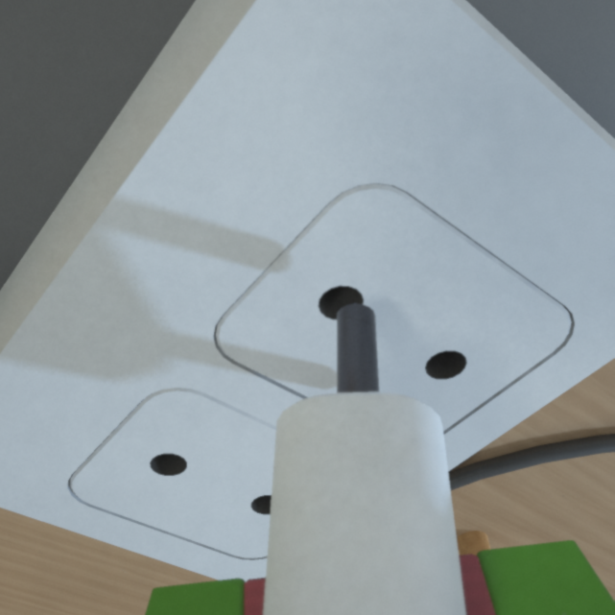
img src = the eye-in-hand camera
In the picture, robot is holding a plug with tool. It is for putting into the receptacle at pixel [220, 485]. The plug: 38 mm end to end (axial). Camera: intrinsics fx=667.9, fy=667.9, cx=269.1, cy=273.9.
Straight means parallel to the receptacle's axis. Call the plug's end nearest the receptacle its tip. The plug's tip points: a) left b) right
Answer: b

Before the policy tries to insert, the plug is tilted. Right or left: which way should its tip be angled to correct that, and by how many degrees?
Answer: Left, 7 degrees

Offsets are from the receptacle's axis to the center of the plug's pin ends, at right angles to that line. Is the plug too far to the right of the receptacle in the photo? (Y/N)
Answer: Y

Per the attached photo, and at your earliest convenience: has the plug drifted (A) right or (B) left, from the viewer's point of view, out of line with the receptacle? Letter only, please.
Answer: A

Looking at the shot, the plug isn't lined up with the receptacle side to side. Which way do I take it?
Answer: Left

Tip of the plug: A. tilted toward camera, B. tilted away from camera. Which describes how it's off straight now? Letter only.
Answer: A

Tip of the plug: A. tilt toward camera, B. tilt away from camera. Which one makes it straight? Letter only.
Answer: B

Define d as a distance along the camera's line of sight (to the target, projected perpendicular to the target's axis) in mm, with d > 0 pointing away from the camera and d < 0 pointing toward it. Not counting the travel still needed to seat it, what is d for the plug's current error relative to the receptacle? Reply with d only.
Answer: -29.5

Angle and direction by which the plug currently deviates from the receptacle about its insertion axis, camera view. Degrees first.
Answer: 43° clockwise
